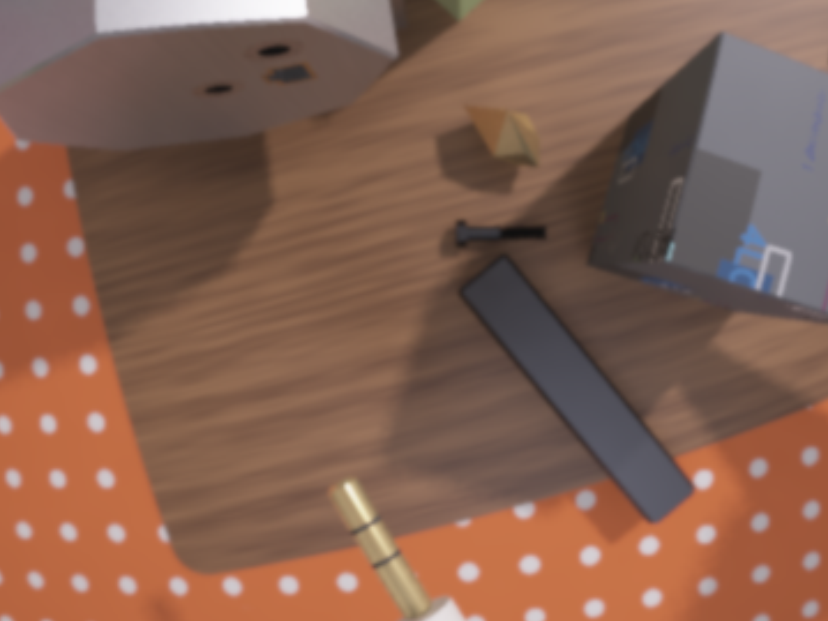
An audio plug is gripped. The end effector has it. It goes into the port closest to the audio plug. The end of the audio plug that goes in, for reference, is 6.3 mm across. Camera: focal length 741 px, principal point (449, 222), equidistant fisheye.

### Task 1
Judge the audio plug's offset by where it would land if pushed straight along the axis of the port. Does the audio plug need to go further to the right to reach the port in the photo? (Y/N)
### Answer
Y

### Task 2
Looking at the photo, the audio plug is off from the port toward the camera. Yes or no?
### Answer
Yes

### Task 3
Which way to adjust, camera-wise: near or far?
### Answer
Far.

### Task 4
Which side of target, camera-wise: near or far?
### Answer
Near.

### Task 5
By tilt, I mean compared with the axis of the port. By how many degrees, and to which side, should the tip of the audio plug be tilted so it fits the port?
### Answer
19° to the right

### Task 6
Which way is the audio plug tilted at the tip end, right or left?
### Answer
Left

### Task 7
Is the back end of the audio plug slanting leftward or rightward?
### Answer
It slants rightward.

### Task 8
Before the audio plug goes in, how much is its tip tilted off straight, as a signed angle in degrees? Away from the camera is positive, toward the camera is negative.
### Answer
+12°
